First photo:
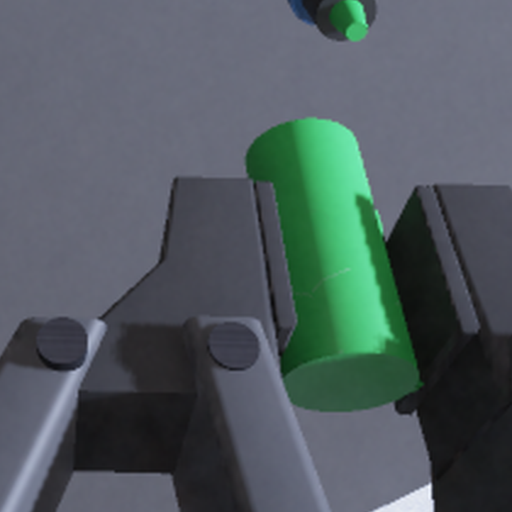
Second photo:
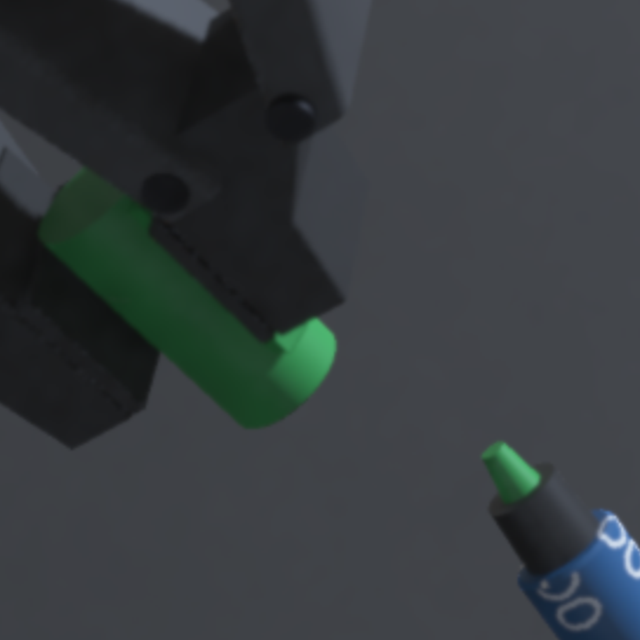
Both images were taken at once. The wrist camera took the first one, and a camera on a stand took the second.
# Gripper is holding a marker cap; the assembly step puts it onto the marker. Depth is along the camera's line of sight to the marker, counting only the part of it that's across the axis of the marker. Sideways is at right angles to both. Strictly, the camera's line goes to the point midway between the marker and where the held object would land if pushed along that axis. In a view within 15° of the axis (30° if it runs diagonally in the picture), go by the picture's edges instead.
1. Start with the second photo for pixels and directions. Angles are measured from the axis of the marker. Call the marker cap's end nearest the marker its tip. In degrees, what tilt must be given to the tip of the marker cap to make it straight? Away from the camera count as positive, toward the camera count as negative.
-13°

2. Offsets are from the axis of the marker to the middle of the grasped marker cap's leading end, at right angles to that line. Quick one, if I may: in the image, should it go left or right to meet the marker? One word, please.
right

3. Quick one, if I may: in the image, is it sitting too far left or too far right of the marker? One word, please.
left

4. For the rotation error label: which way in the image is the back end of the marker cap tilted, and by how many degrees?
Left, 8°

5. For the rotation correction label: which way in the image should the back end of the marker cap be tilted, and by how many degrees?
Right, 8°
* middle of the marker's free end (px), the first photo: [356, 31]
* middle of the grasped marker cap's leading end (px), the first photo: [300, 154]
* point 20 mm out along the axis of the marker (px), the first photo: [401, 106]
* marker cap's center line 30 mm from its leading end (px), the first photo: [347, 380]
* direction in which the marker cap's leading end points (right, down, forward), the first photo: [0.02, -0.75, 0.66]
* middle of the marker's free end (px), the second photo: [492, 450]
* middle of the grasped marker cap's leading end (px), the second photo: [286, 379]
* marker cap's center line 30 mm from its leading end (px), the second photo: [94, 195]
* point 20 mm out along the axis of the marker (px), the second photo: [387, 308]
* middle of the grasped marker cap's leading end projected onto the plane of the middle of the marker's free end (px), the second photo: [396, 524]
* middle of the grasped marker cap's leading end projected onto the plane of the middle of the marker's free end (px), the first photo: [270, 73]

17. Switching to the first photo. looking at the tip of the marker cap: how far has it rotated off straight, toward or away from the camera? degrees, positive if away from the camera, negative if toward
-12°

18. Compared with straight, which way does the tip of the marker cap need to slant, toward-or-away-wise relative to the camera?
Away from the camera
